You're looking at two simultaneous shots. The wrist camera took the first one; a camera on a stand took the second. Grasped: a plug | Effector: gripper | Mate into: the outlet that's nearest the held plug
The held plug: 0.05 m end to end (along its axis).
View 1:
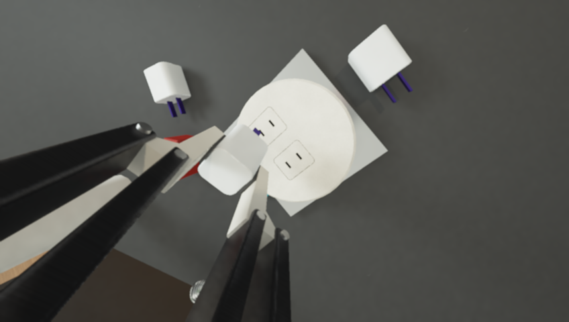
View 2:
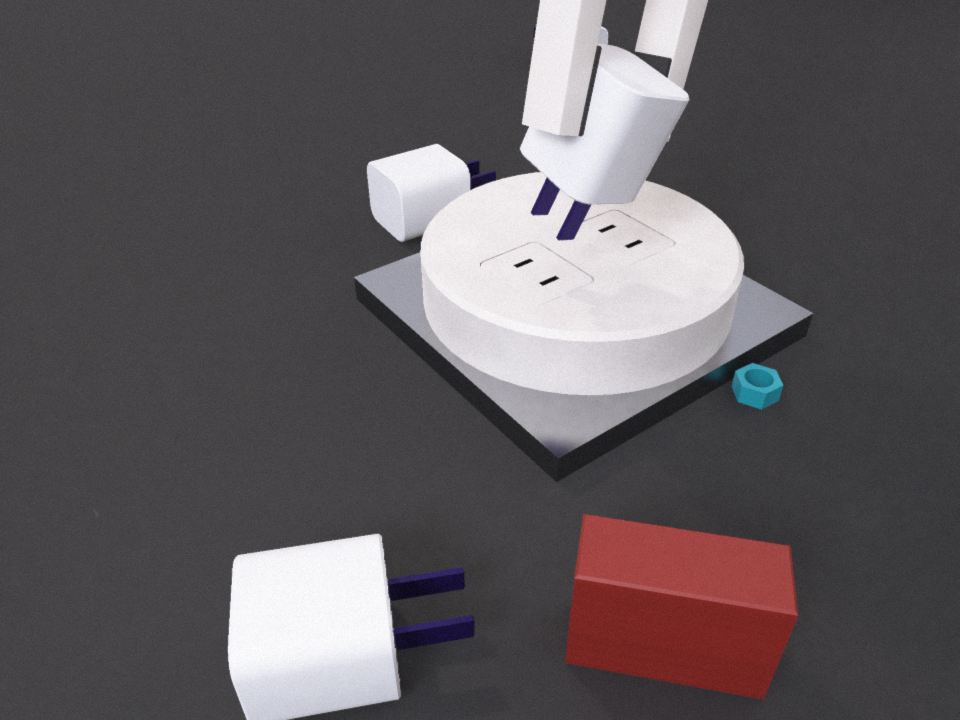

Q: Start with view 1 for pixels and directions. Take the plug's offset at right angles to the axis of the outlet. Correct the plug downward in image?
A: No

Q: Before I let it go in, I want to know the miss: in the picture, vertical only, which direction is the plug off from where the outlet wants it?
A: Down

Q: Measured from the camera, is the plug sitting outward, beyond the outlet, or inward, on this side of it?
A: Outward

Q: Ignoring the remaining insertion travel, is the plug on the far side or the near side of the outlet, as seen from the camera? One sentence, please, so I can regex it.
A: It is on the far side.

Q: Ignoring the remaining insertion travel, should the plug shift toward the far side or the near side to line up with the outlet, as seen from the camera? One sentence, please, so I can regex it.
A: It should shift toward the near side.

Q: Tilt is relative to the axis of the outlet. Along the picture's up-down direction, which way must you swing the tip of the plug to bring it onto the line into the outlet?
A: Downward

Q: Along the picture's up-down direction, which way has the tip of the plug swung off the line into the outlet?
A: Upward
